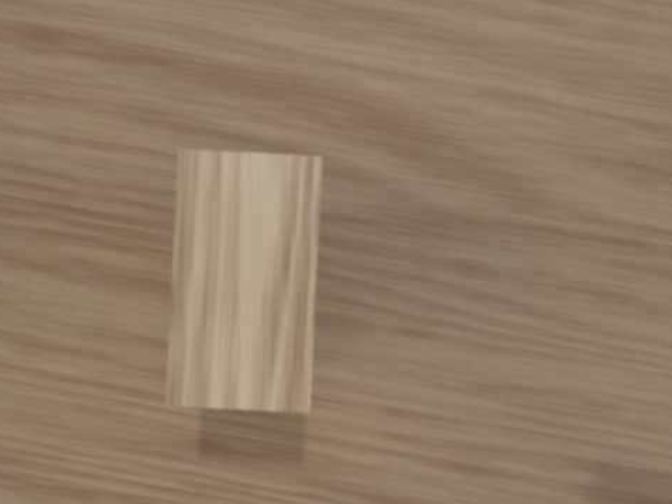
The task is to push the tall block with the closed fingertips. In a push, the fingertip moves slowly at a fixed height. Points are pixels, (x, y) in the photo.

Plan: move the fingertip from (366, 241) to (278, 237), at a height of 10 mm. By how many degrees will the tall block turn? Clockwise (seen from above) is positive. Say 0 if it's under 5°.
-18

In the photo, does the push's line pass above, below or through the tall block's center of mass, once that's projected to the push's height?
Above it

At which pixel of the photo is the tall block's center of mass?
(251, 277)
